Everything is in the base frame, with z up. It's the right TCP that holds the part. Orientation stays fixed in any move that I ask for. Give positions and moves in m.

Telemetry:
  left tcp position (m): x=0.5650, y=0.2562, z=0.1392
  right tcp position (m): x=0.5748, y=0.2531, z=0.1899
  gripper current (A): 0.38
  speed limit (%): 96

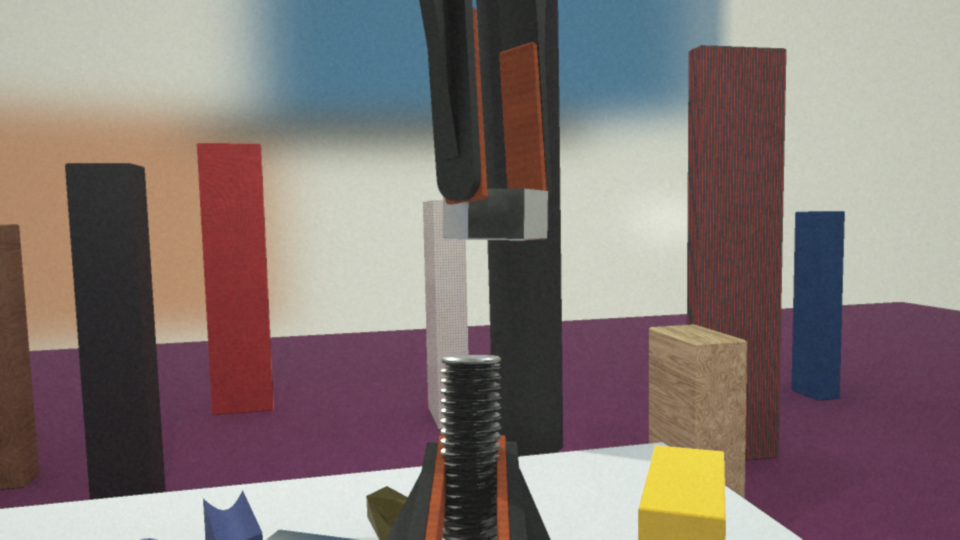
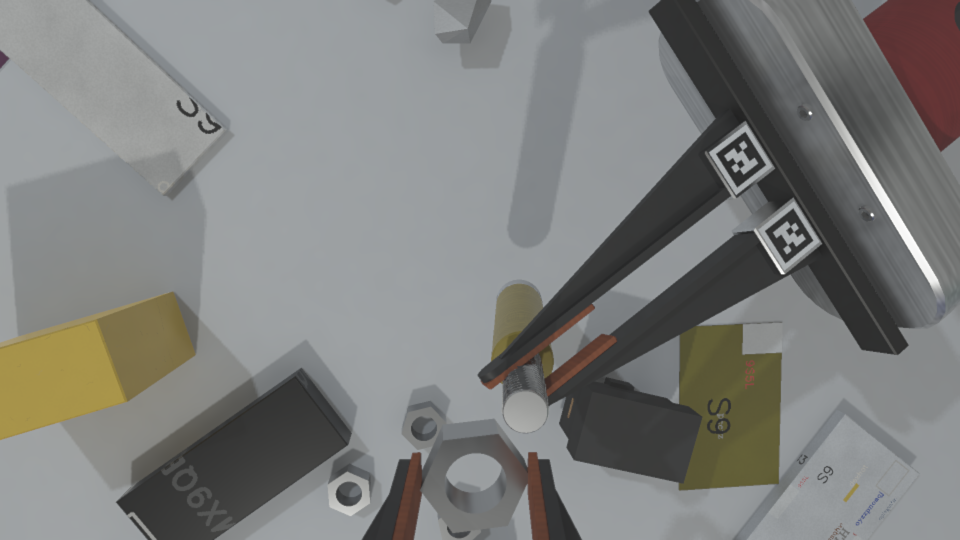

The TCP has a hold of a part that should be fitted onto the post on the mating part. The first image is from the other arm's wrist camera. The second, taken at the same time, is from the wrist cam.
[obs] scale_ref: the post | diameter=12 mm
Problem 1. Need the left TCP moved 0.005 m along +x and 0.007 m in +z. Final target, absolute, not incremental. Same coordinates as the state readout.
x=0.5700, y=0.2562, z=0.1462

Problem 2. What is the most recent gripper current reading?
0.38 A
